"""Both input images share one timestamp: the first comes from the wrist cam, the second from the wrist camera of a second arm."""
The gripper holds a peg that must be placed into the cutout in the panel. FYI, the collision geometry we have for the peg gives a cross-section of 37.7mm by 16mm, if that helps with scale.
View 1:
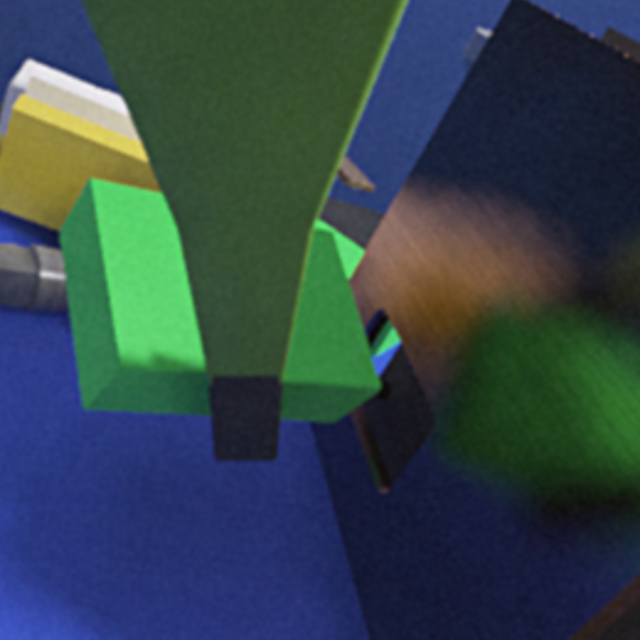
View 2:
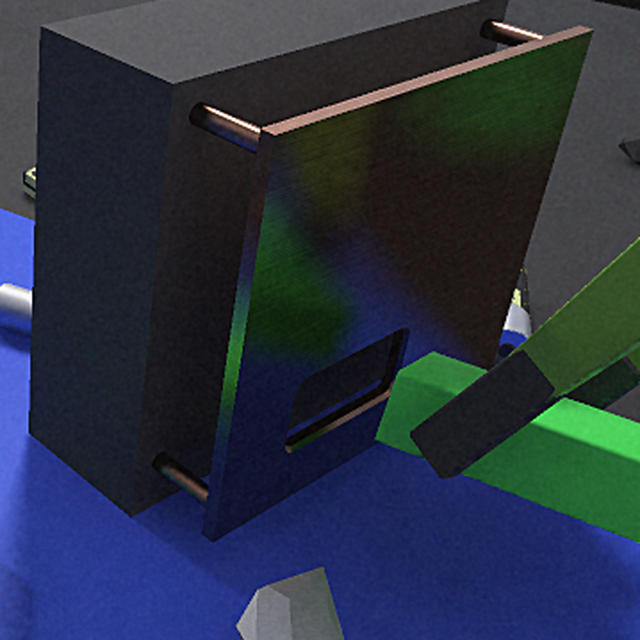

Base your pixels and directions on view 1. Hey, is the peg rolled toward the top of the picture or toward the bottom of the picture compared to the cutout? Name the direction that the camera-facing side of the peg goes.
down
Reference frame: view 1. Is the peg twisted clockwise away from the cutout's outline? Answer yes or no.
Yes
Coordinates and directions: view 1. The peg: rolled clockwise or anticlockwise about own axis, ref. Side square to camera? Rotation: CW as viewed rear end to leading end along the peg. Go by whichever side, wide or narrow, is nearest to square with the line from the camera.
anticlockwise
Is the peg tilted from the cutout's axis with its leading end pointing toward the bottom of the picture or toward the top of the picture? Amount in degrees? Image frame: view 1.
9 degrees up
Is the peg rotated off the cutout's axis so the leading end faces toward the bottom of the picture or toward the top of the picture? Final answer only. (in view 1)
up
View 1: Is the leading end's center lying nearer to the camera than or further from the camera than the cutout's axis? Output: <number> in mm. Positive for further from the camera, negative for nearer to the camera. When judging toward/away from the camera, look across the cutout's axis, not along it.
-1.6
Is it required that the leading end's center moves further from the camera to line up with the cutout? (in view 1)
yes
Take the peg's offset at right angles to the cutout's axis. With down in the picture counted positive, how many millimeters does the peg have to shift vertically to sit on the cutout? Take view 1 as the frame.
10.8 mm
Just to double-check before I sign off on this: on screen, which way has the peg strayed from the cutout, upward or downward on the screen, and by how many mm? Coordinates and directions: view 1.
Upward, 10.8 mm
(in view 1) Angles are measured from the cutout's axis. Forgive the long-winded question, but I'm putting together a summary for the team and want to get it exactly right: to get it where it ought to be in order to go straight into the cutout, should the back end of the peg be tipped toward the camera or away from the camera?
Away
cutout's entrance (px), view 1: [381, 394]
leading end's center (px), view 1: [331, 325]
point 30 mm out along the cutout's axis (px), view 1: [255, 356]
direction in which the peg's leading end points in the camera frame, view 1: [0.85, 0.06, 0.53]
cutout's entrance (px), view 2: [349, 388]
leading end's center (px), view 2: [405, 393]
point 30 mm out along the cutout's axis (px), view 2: [454, 452]
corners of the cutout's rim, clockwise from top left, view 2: [299, 384], [409, 326], [393, 391], [286, 452]
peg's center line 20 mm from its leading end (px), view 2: [494, 426]
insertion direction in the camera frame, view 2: [-0.63, -0.44, 0.64]
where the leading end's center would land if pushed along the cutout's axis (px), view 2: [346, 359]
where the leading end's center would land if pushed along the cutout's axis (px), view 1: [400, 348]
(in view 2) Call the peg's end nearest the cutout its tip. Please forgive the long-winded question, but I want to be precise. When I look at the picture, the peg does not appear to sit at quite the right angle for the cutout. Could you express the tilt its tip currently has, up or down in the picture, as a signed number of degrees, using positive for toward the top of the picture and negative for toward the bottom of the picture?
-11°
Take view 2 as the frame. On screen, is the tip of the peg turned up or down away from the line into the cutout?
down
